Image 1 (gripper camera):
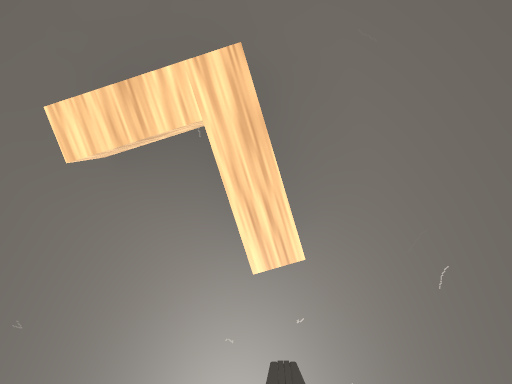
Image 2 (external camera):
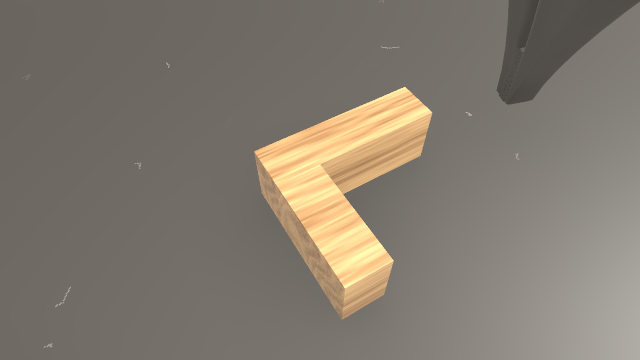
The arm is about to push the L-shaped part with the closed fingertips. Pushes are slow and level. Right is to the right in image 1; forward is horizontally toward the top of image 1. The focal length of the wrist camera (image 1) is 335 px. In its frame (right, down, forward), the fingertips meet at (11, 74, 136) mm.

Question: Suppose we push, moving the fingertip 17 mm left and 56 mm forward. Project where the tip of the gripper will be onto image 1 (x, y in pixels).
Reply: (239, 241)

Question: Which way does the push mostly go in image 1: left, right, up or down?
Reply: up

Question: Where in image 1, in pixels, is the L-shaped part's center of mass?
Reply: (206, 144)

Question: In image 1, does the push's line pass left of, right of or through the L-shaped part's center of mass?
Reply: Through it

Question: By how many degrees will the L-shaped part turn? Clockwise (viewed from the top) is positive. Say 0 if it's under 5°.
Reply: 0

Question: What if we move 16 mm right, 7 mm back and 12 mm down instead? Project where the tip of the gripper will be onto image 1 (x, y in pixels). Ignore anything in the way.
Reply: (315, 370)

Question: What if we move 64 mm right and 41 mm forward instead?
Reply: (452, 279)
